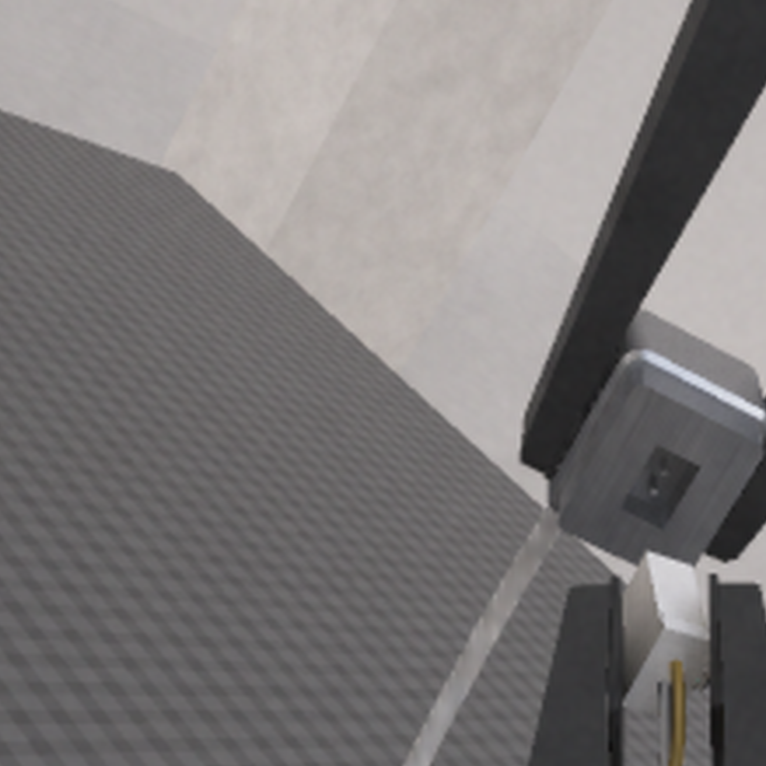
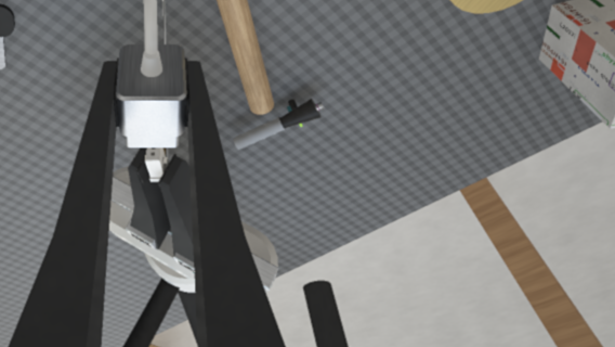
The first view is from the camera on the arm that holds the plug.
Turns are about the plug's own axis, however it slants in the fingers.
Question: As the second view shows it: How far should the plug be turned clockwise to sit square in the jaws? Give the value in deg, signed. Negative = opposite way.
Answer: 27
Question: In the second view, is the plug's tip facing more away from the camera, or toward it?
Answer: Toward
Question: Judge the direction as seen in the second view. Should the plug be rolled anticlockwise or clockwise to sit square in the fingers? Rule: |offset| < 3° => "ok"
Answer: Clockwise
